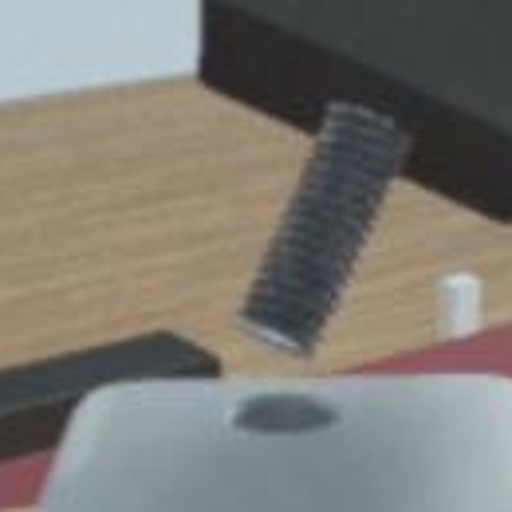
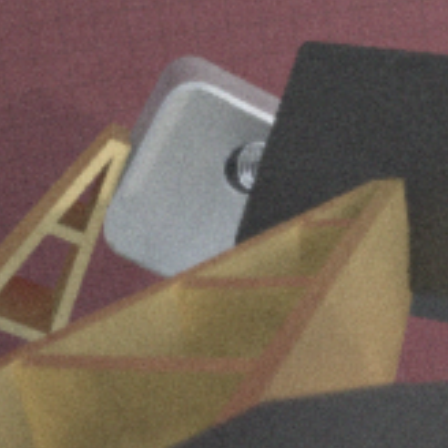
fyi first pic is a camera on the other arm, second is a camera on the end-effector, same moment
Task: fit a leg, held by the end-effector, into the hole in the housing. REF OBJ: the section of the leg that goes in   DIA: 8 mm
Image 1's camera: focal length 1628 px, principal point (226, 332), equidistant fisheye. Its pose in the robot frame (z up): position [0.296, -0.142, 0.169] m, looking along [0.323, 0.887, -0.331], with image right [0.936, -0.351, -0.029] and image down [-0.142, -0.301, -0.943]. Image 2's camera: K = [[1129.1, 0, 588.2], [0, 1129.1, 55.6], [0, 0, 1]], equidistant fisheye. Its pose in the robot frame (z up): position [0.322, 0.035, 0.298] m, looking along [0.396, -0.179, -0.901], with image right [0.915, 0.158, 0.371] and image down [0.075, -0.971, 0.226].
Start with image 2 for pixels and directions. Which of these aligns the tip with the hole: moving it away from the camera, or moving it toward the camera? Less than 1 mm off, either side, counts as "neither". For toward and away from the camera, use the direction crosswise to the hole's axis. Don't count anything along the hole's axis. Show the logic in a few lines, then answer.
Image 2: tip at (254, 165), hole at (249, 170)
Image 1: tip at (271, 343), hole at (283, 412)
Let g be the gap along the axis, d the offset away from image 2's camera, and s the offset to the right in image 2
s ≈ 1.1 mm
In image 2 it looks -0.5 mm out along the axis: 0.3 g + 0.95 d - 0.01 s = -0.5
In image 1 it looks 5.8 mm out along the axis: 0.94 g - 0.25 d + 0.24 s = 5.8
Solving: g = 5.3 mm, d = -2.2 mm
Final answer: away

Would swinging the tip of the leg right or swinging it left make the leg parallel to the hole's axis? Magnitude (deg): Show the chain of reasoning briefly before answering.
Tip at (254, 165)
30 mm back along its center line: (386, 187)
If it were straight, that would be at (277, 227)
The difference has a component of 118.5 px right
At about 7.04 px/mm, that's 118.5 / 7.04 = 16.8 mm
Its back end leans asin(16.8 / 30) = 34° that way, so its tip points left
Final answer: right, 34°
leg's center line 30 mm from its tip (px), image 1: (414, 28)
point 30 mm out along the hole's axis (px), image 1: (272, 53)
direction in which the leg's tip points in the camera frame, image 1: [-0.42, 0.91, -0.07]
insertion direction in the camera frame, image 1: [0.04, 0.95, 0.30]
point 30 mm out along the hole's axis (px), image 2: (270, 231)
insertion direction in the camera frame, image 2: [-0.38, -0.19, 0.91]
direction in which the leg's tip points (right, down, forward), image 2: [-0.83, -0.04, 0.56]
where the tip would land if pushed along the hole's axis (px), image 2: (251, 156)
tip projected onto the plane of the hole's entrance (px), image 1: (273, 403)

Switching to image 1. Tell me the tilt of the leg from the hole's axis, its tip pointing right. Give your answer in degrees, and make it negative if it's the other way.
-26

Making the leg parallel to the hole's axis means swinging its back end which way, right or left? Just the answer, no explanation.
left

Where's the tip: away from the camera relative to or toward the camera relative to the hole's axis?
away
